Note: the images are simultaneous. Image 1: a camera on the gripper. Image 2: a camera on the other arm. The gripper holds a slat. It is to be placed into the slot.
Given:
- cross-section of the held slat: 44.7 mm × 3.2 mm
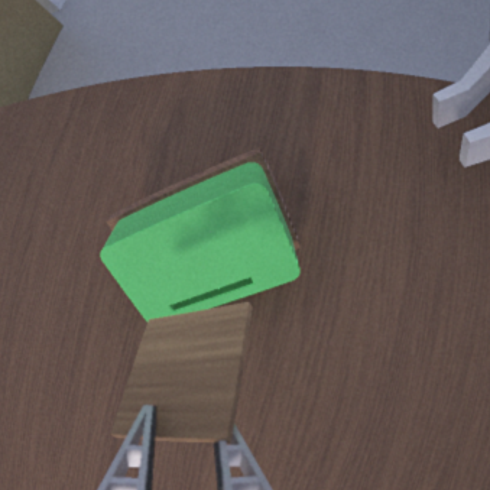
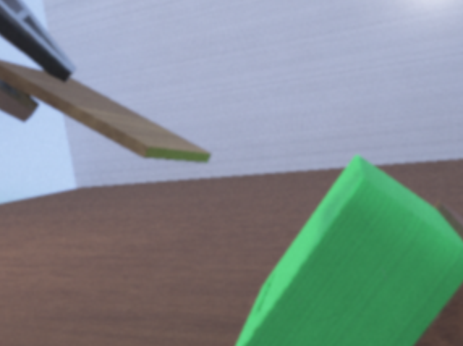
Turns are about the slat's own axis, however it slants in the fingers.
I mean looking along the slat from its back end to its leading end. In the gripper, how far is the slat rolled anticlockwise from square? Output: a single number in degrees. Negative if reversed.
30
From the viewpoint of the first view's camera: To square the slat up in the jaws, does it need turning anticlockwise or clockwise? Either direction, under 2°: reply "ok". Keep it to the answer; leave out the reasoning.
Clockwise
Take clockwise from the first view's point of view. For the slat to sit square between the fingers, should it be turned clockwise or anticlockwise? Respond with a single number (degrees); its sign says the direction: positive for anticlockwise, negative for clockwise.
-30
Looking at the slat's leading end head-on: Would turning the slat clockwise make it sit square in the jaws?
No
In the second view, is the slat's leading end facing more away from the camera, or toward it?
Toward
